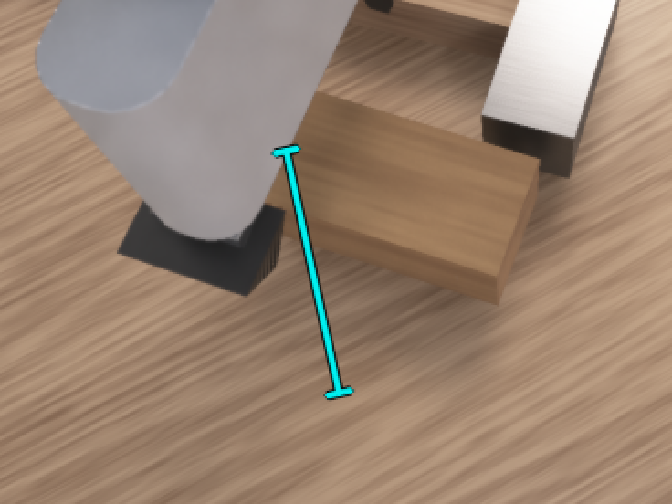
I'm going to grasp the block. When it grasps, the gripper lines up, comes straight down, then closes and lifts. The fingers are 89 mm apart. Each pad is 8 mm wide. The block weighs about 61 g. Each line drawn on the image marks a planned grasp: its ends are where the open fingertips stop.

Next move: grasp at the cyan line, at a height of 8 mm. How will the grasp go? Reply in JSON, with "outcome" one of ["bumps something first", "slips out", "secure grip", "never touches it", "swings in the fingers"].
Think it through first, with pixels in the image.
Open fingertips: (286, 150) and (339, 393)
Way in: clear.
The fingers overlap it by 22 mm from their tips.
They meet a corner or a slope.
That's too steep for friction to hold.
Answer: {"outcome": "slips out"}
